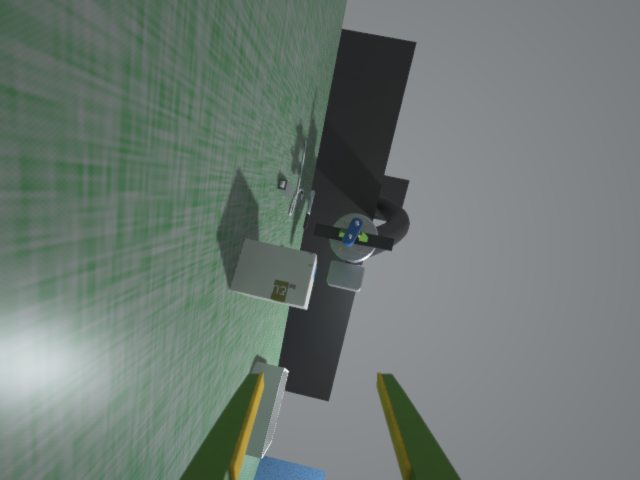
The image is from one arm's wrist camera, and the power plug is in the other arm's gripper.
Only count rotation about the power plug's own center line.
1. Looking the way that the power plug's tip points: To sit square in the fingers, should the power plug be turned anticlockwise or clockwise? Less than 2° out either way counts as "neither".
clockwise
